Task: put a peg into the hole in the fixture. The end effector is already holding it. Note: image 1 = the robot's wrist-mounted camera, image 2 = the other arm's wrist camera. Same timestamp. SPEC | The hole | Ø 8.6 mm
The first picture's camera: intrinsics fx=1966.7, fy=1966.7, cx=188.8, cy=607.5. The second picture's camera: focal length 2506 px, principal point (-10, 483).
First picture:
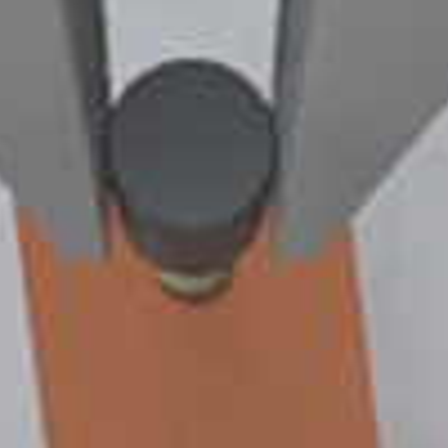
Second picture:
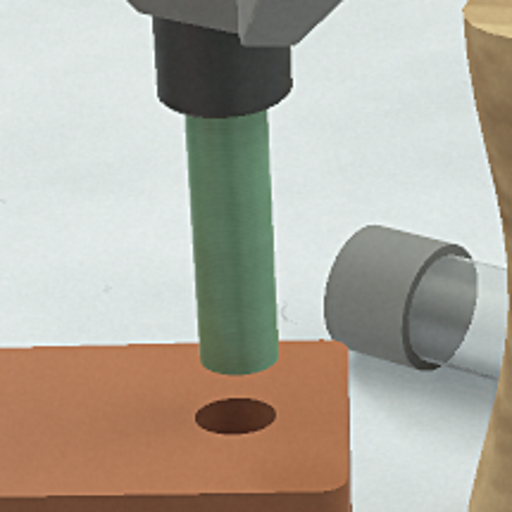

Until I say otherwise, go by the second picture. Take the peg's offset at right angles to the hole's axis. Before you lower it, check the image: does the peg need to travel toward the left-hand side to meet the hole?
Yes
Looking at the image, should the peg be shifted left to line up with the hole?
Yes
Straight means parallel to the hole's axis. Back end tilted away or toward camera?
toward
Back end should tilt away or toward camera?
away
